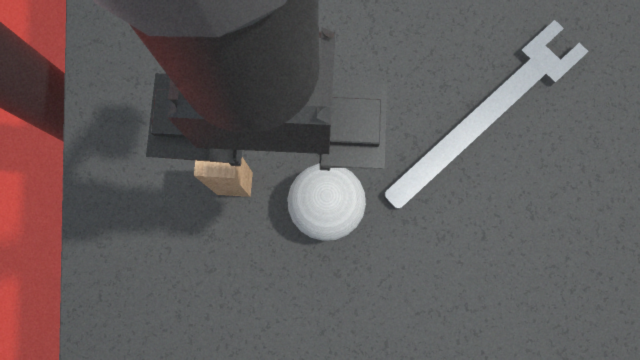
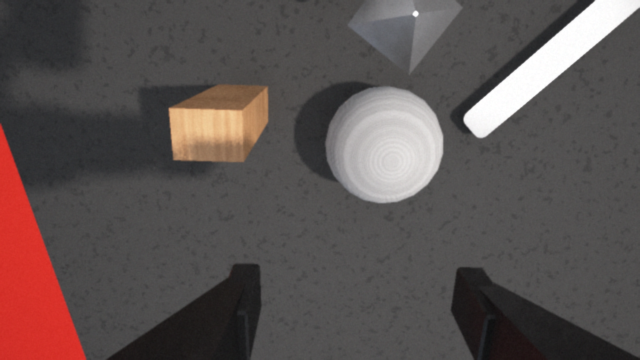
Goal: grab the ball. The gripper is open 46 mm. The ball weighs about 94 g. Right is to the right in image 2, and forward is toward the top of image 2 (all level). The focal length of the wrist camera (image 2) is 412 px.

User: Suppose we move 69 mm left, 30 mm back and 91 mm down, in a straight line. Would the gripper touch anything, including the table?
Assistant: No.
